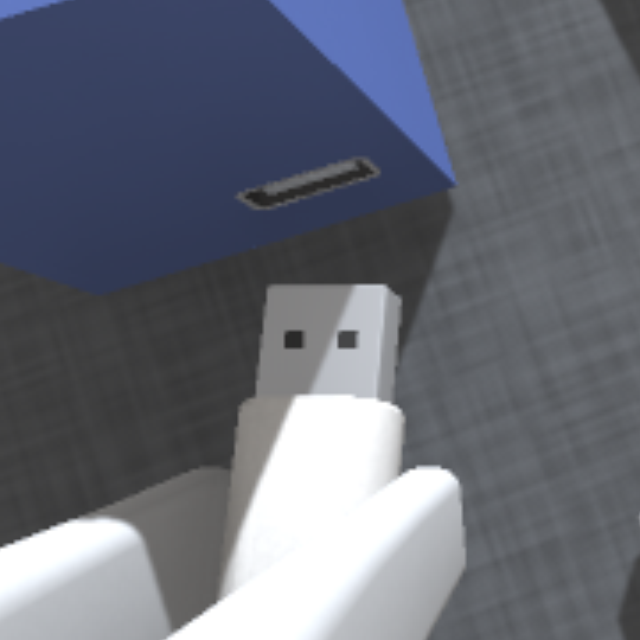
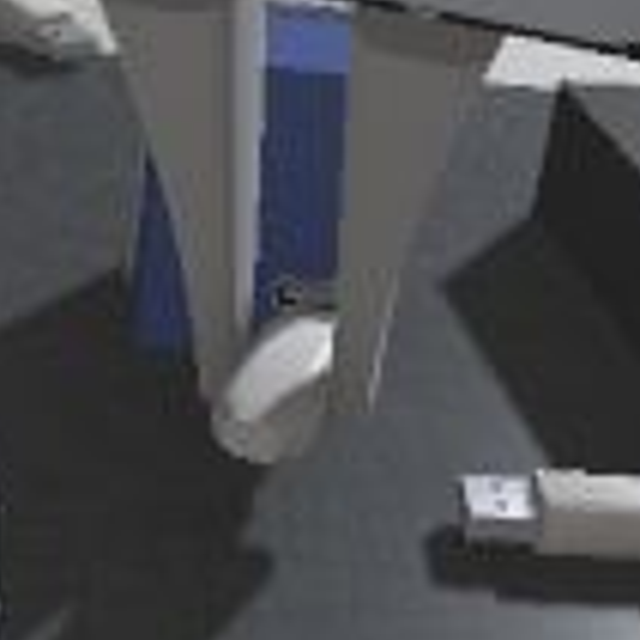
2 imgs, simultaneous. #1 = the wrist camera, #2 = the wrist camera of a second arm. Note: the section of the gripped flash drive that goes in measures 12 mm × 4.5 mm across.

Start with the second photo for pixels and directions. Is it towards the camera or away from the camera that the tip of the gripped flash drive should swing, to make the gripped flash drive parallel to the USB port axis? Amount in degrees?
12 degrees towards

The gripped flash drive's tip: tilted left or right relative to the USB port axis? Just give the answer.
Right

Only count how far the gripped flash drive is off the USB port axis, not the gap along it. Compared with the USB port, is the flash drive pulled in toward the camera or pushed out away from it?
Pulled in

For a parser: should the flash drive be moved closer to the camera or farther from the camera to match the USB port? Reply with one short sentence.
It should be moved farther from the camera.

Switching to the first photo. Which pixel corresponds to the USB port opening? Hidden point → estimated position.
(310, 184)

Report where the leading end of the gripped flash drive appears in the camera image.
(335, 291)

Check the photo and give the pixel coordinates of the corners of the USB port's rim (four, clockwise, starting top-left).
(240, 195), (359, 159), (376, 173), (262, 208)

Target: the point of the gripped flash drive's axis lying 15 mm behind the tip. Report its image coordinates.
(321, 436)

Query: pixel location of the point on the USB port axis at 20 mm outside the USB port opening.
(361, 365)

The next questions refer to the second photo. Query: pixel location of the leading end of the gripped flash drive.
(320, 322)

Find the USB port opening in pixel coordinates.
(312, 295)

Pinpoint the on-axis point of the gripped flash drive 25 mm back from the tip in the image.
(289, 374)

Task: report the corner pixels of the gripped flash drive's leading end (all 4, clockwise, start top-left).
(288, 302), (356, 317), (352, 341), (284, 326)

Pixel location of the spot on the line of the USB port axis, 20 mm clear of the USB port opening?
(323, 352)

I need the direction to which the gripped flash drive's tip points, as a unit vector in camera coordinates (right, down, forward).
[0.23, -0.33, 0.92]

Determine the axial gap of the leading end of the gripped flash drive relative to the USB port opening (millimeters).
12.3

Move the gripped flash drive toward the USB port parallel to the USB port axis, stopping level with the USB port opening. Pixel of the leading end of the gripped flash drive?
(313, 287)

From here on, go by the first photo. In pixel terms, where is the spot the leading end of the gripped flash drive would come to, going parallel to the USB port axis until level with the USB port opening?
(304, 179)

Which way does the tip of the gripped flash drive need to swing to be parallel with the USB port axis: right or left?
Left
